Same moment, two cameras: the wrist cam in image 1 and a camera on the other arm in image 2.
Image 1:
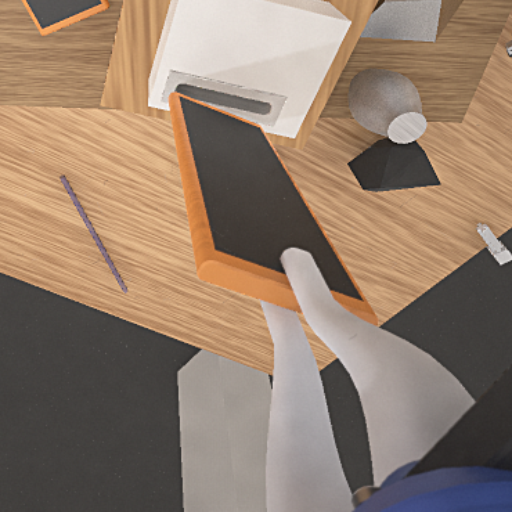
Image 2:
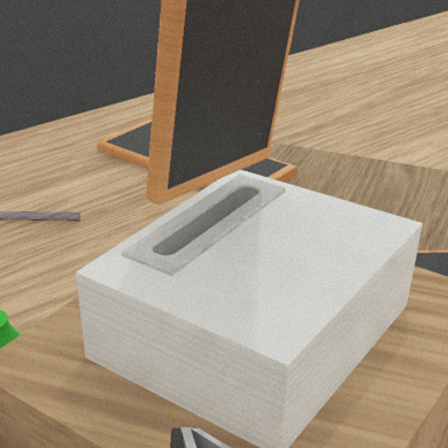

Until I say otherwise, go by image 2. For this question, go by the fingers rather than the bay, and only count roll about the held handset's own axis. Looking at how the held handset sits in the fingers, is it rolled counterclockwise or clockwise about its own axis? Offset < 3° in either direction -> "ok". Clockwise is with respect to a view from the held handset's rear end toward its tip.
ok

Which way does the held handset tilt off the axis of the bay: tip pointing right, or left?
Left

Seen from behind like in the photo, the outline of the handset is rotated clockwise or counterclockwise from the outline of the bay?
clockwise

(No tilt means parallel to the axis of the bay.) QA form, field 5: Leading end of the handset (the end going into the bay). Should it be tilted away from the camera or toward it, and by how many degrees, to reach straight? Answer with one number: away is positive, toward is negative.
-4°

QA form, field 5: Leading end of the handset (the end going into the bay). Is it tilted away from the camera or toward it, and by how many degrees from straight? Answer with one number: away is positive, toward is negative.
4°

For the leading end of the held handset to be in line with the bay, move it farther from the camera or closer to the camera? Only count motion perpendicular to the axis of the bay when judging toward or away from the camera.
Closer

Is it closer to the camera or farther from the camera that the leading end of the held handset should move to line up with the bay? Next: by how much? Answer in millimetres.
6.1 mm closer
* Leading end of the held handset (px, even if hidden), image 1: (215, 114)
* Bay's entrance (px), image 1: (223, 100)
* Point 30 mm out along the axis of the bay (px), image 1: (232, 129)
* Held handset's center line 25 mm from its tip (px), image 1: (223, 134)
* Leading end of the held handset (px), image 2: (210, 176)
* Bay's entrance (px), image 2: (209, 217)
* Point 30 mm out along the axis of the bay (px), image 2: (209, 131)
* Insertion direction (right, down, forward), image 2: [0.02, 0.83, 0.56]
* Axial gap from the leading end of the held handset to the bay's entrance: 11.9 mm
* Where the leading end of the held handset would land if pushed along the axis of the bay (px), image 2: (210, 208)
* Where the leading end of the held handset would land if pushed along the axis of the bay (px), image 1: (212, 102)

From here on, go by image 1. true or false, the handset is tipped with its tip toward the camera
false

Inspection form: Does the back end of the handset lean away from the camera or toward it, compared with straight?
The back end leans 7° toward the camera.
